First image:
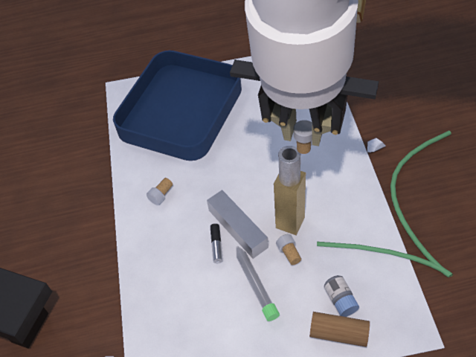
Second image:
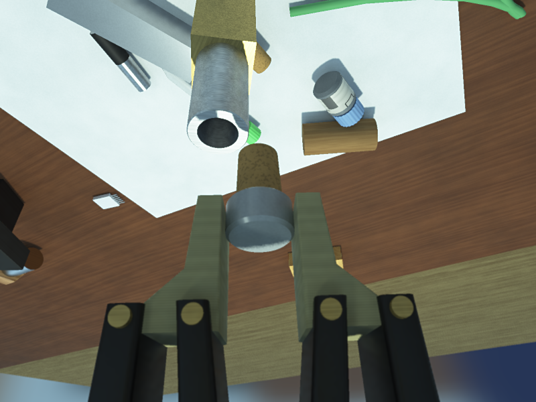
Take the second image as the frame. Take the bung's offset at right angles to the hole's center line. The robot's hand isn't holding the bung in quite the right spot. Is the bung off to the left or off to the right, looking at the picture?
It's off to the right.
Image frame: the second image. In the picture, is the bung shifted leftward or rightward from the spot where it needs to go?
It's shifted rightward.
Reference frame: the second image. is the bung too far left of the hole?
no
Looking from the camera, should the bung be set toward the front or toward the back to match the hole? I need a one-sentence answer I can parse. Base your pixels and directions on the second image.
It should be set toward the back.
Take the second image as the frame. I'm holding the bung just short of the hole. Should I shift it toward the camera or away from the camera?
I should shift it away from the camera.
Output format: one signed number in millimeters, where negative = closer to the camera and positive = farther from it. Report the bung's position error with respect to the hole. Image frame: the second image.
-1.5
